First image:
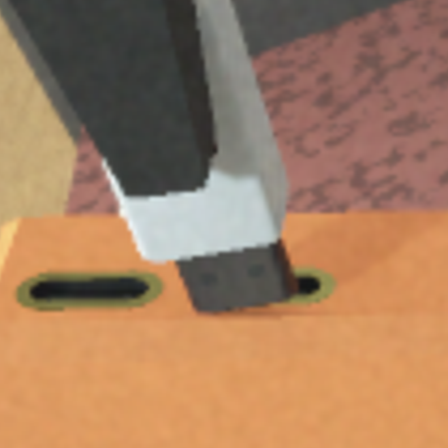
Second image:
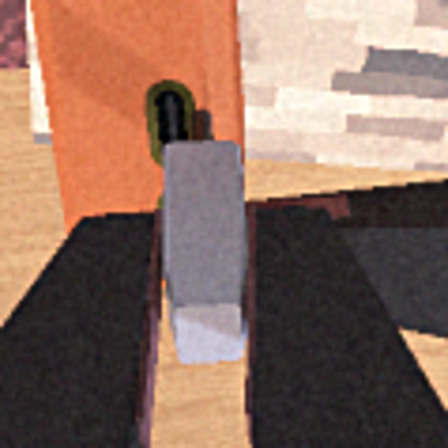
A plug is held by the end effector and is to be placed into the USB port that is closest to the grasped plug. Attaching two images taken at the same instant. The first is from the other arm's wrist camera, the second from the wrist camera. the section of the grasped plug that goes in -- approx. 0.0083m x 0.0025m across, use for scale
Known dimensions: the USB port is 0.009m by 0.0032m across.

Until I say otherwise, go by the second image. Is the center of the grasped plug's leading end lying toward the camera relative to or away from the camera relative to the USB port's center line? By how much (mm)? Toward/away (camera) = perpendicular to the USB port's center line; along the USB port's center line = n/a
Away, 0.5 mm
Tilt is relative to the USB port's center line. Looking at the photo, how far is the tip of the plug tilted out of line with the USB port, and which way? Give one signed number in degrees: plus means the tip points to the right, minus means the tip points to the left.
-4°
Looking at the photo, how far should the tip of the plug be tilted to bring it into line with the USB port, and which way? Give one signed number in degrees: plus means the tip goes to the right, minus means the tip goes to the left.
4°
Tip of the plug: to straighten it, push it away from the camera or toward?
Away
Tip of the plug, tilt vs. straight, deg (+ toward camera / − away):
11°
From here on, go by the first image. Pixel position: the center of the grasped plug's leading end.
(246, 300)
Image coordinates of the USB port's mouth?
(263, 286)
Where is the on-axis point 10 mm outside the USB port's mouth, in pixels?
(252, 173)
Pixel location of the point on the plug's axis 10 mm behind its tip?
(206, 189)
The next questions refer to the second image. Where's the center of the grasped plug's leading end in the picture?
(202, 136)
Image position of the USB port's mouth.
(172, 126)
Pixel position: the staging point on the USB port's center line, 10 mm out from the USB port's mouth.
(167, 168)
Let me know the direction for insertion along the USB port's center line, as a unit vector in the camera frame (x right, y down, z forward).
[-0.15, -0.52, 0.84]
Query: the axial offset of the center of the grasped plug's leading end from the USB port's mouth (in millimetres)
0.9 mm
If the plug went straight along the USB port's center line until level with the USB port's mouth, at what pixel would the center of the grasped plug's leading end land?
(202, 133)
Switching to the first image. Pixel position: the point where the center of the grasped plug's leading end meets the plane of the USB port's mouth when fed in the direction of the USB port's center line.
(248, 310)
